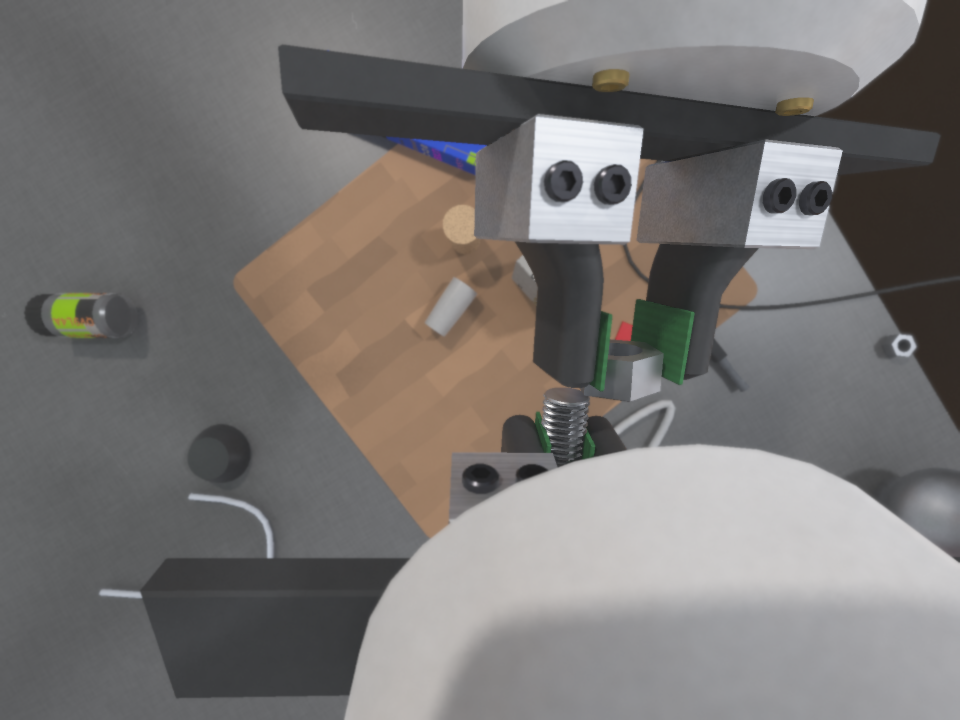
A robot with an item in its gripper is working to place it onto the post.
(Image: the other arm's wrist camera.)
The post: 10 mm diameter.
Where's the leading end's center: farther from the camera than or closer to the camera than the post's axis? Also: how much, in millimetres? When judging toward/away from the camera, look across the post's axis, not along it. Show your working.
Leading end at x=614, y=386, post at x=566, y=394
Gap along the axis ≈ 1.1 mm
Pushed straight on, it lands at x=614, y=391
Its miss has a component of 9.2 px farther from the camera
Scale that way ≈ 1.58 px/mm
Offset = 9.2 / 1.58 = 5.8 mm
=> Farther, 5.8 mm
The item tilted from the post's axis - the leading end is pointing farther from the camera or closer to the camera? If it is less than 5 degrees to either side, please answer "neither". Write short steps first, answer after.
If it were straight, the item would be seen about 71° from end-on
It's seen about 70° from end-on
Its tail end leans 71 - 70 = 1° closer to the camera, so its leading end points farther from the camera
=> neither
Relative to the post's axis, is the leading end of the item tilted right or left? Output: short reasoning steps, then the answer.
Leading end at x=614, y=386
10 mm back along its center line: x=617, y=342
If it were straight, that would be at x=620, y=342
The difference has a component of 3.1 px left
At about 4.94 px/mm, that's 3.1 / 4.94 = 0.6 mm
Its tail end leans asin(0.6 / 10) = 3° that way, so its leading end points right
=> Right
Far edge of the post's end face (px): x=568, y=387
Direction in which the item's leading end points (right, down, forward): [0.04, 0.96, 0.29]
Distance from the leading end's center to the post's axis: 11.3 mm
